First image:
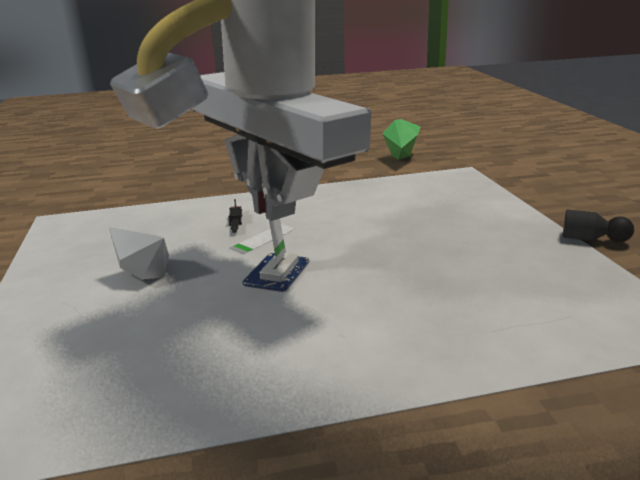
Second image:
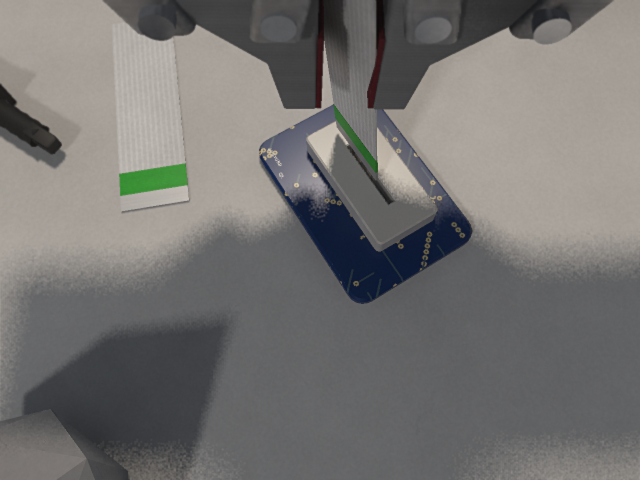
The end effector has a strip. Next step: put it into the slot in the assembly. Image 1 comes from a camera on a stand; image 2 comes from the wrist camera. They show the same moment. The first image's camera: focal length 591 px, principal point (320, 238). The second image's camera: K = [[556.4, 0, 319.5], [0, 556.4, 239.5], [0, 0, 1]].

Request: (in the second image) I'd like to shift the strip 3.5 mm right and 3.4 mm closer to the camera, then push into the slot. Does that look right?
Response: No. Tilt the strip's top 4° right and 4° farther from the camera, pivoting on its tip. Then make that move, and push it straight in.
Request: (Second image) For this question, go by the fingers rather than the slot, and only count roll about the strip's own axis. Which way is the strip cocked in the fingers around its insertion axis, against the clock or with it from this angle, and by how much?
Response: Against the clock, 32°
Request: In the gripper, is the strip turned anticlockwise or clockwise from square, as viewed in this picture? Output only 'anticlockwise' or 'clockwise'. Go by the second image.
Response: anticlockwise
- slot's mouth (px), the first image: (279, 263)
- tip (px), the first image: (281, 257)
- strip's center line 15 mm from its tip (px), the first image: (277, 237)
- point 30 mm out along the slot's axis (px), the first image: (276, 222)
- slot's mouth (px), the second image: (370, 172)
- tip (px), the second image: (356, 152)
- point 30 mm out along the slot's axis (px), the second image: (382, 92)
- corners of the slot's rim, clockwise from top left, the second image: (346, 145), (352, 142), (394, 200), (388, 203)
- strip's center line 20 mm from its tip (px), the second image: (352, 105)
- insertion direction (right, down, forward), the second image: [0.02, 0.35, 0.94]
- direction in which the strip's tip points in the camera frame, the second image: [0.10, 0.29, 0.95]
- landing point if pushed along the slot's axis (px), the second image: (356, 157)
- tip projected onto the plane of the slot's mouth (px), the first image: (281, 259)
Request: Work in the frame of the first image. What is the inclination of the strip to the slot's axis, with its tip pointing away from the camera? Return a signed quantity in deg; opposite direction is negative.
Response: -2
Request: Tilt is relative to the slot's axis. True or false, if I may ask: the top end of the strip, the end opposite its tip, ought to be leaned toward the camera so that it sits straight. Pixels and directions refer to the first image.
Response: True
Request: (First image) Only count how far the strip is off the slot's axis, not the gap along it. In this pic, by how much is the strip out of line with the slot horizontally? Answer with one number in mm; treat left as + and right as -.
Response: -1.6 mm
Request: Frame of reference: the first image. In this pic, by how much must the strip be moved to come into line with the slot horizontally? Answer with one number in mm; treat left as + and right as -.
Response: +1.6 mm
